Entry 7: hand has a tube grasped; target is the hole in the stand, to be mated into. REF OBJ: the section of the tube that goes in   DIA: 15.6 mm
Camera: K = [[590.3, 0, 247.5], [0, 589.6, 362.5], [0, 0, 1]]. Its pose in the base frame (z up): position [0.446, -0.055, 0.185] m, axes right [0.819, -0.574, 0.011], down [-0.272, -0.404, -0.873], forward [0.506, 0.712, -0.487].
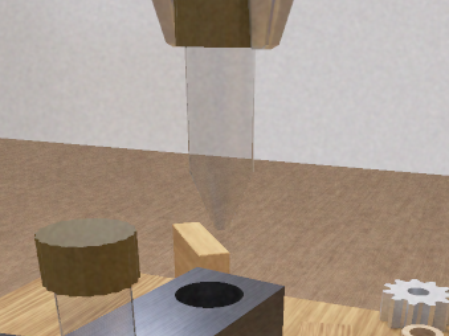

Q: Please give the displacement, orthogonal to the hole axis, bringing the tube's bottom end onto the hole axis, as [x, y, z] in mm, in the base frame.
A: [-1.6, 4.3, 0.0]
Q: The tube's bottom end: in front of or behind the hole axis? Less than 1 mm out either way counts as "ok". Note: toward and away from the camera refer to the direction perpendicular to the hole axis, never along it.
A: in front
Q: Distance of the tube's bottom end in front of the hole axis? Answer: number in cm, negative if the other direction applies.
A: 0.3
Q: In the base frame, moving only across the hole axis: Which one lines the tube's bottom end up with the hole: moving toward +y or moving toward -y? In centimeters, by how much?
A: +y, 0.4 cm
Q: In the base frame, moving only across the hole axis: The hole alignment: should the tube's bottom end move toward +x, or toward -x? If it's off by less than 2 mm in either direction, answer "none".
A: none
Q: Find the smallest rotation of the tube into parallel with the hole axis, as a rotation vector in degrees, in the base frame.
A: [0, 0, 0]
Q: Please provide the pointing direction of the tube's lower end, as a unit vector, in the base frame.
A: [0.00, 0.00, -1.00]
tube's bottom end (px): [221, 227]
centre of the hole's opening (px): [209, 294]
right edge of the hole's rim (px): [243, 293]
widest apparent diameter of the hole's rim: 69 px
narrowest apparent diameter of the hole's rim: 26 px
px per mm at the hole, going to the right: 3.6
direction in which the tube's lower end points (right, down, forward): [-0.01, 0.87, 0.49]
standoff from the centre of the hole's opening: 1.9 cm
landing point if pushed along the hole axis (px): [222, 298]
